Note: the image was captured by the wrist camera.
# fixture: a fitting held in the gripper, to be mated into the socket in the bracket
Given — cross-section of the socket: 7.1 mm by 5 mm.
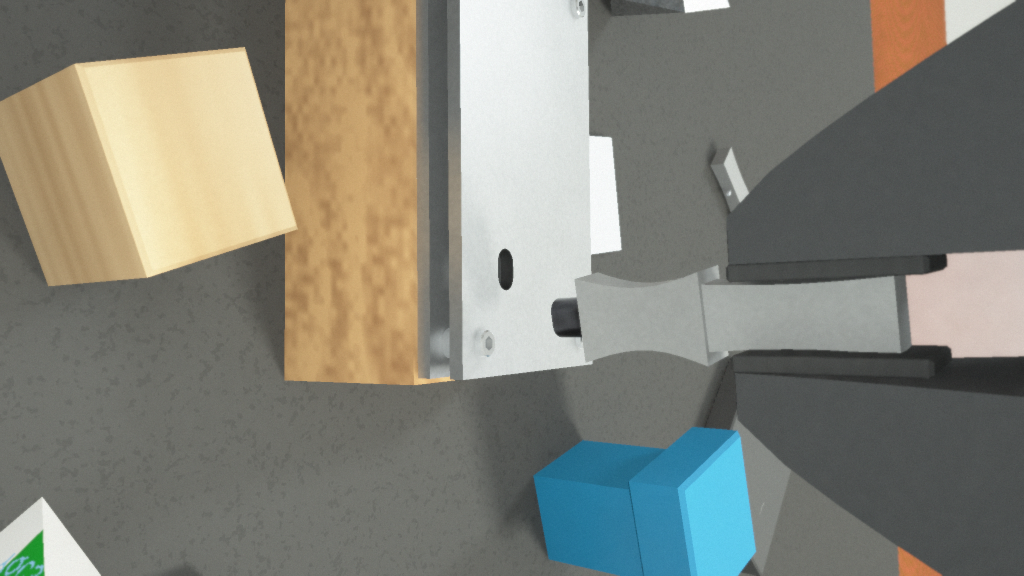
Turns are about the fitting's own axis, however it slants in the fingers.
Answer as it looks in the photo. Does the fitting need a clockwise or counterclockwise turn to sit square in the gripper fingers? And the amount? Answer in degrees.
clockwise, 6.4°
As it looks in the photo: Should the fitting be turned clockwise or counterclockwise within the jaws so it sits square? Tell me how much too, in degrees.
clockwise, 6.4°
